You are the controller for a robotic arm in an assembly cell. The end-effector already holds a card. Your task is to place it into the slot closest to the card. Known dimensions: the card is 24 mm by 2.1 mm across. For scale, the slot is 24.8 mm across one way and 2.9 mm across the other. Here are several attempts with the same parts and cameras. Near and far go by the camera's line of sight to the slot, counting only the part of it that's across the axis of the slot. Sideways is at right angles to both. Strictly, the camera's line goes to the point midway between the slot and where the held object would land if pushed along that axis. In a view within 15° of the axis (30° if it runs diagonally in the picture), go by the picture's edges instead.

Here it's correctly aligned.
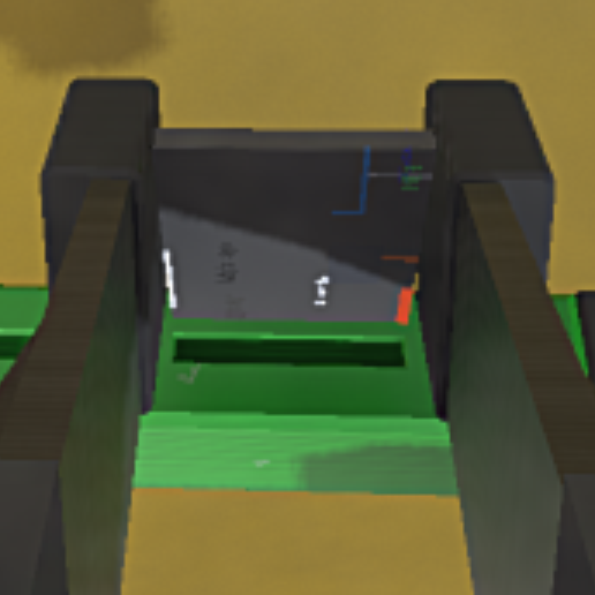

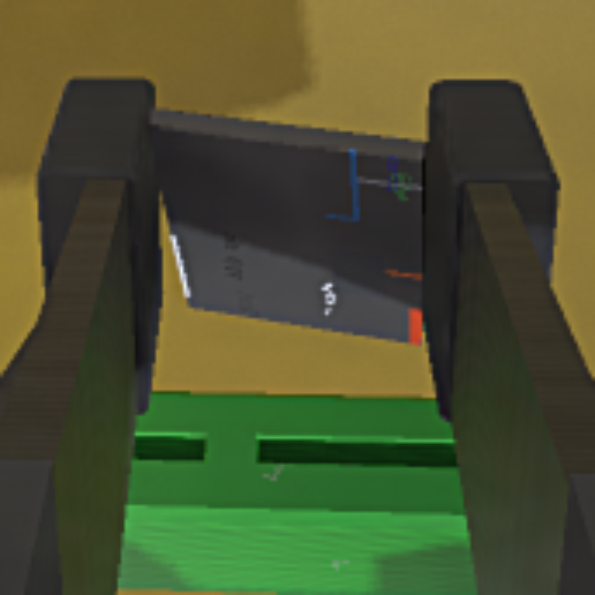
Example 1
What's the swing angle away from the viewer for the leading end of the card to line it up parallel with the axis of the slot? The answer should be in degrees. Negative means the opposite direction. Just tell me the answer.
-5

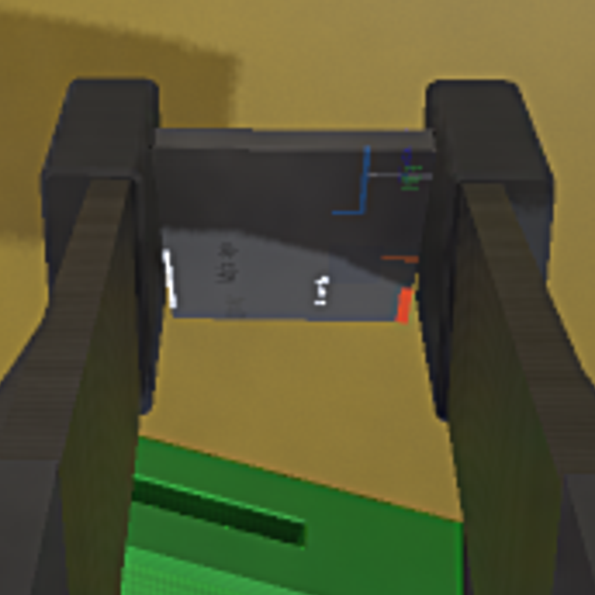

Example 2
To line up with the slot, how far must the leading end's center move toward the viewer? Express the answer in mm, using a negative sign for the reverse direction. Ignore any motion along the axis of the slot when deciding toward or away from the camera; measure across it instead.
2.2

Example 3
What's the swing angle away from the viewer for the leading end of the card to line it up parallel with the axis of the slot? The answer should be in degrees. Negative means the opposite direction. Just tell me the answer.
-16

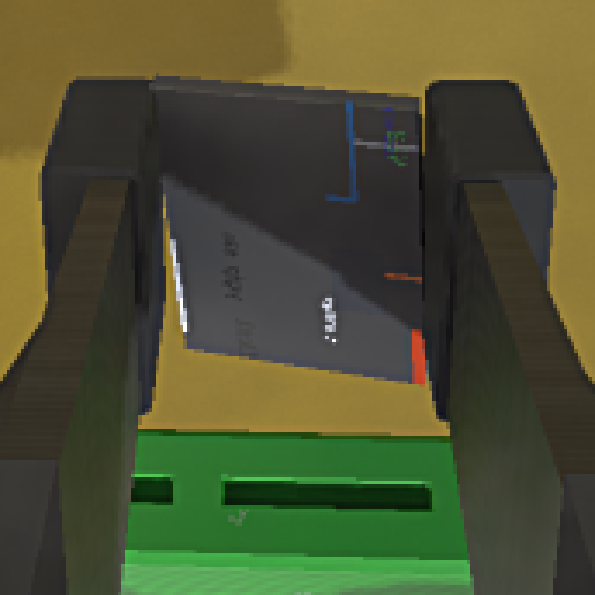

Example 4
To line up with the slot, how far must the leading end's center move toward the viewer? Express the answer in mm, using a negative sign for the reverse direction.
-0.5

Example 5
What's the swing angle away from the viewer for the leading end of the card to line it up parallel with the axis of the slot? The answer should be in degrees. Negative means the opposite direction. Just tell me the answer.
19

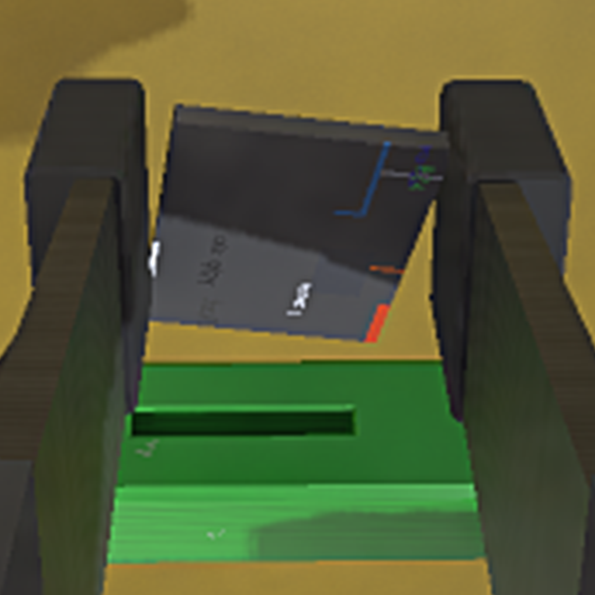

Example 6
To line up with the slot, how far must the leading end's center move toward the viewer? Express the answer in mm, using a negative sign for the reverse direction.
2.1

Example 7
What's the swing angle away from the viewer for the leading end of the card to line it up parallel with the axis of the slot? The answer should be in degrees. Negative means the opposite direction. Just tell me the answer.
3

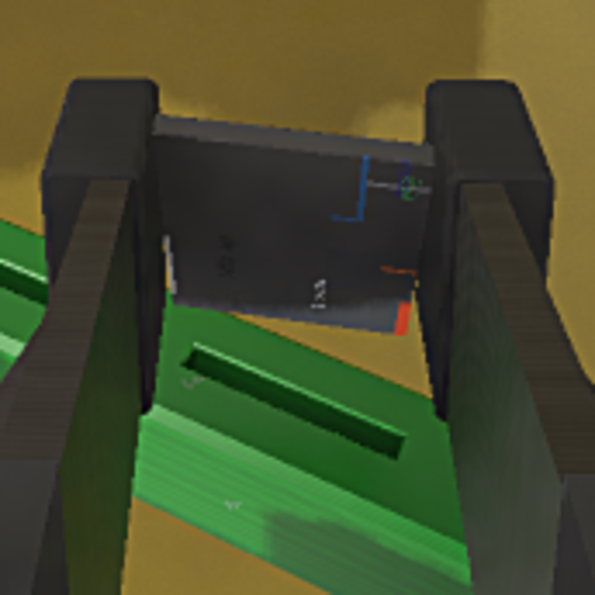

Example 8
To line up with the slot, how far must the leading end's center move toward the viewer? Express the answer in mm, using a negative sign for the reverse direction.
2.1

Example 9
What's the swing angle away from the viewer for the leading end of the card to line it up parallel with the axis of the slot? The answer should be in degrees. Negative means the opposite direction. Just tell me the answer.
-11

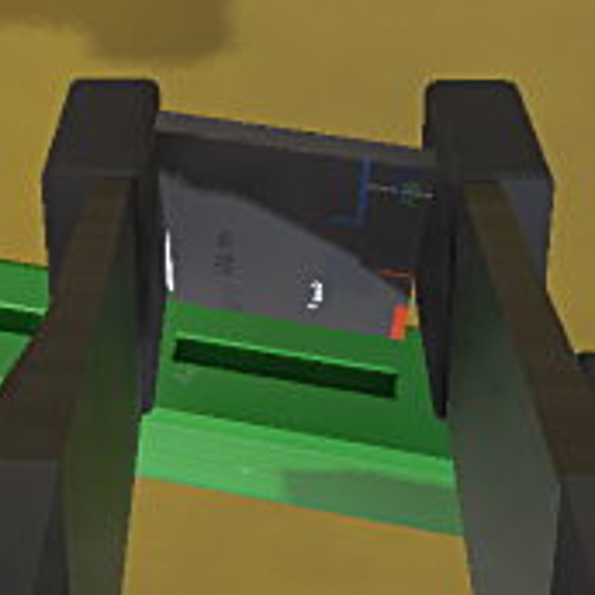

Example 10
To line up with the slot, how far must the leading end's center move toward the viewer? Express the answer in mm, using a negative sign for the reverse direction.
-0.1

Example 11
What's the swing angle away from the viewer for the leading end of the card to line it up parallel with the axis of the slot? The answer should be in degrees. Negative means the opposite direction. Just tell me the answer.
0

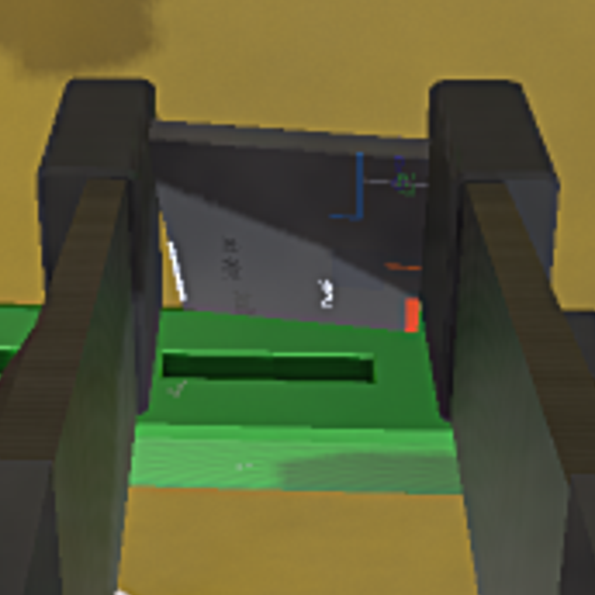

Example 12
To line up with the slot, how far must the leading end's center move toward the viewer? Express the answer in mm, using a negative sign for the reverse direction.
-3.0

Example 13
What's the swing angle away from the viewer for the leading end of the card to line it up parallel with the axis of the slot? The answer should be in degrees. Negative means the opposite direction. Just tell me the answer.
2
